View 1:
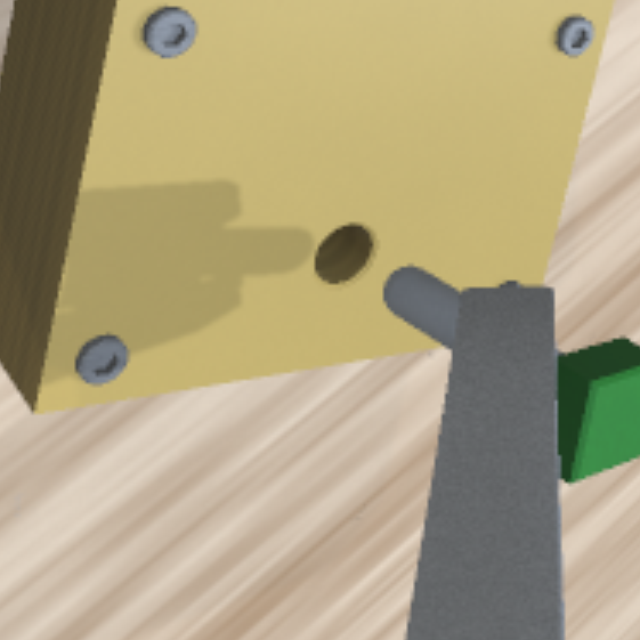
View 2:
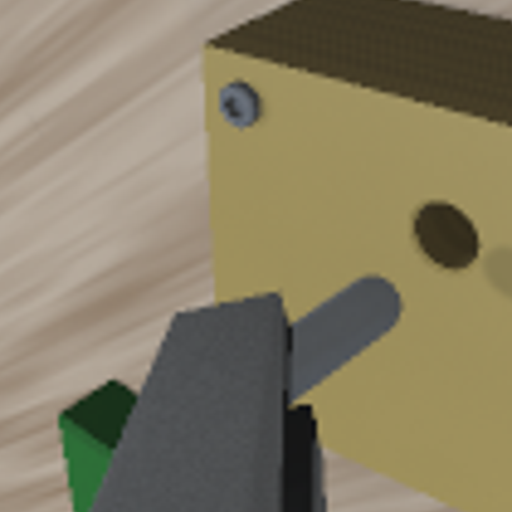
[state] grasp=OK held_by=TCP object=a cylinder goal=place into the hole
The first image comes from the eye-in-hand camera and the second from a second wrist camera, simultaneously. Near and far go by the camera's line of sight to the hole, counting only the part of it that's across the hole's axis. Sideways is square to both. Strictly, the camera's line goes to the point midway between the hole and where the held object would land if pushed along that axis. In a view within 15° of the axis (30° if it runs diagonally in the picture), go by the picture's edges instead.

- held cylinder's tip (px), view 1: (393, 282)
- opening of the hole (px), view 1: (345, 255)
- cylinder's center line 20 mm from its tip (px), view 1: (518, 359)
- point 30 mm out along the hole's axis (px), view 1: (493, 391)
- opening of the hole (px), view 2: (444, 237)
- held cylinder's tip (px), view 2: (390, 292)
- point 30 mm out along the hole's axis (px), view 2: (257, 395)
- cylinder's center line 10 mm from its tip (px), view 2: (318, 344)
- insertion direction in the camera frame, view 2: [0.59, -0.30, 0.75]
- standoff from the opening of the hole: 9 mm
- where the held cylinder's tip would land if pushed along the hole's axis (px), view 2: (440, 249)
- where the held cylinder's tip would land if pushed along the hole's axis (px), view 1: (351, 244)
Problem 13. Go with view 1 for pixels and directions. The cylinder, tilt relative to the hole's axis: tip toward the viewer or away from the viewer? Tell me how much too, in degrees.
4° toward
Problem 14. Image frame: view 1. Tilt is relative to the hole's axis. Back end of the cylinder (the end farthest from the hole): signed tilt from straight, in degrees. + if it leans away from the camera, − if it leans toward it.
4°
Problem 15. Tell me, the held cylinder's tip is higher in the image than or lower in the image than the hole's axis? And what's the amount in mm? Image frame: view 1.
1 mm higher
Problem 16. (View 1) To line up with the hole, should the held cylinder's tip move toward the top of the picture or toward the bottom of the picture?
down
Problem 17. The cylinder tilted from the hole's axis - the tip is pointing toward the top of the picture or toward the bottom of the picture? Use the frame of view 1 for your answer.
down
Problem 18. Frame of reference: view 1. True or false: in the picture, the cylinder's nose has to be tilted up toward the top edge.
True
